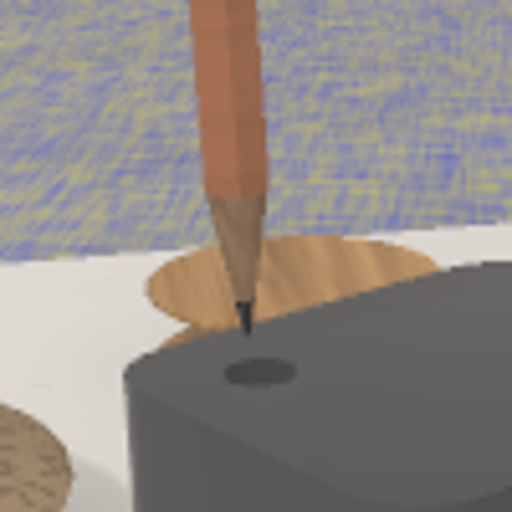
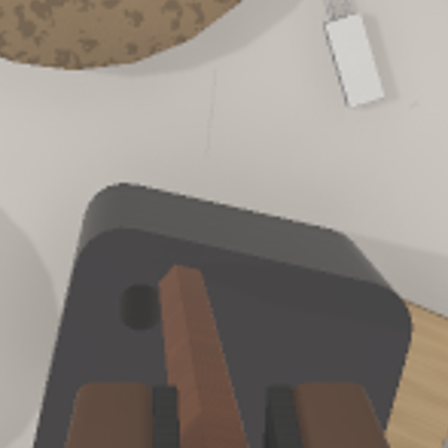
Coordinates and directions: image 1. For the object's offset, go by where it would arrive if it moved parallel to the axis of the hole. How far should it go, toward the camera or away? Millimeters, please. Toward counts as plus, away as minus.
+10.8 mm
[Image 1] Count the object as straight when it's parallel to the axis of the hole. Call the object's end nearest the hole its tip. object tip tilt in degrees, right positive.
1.9
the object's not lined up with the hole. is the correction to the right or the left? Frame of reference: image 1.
to the right
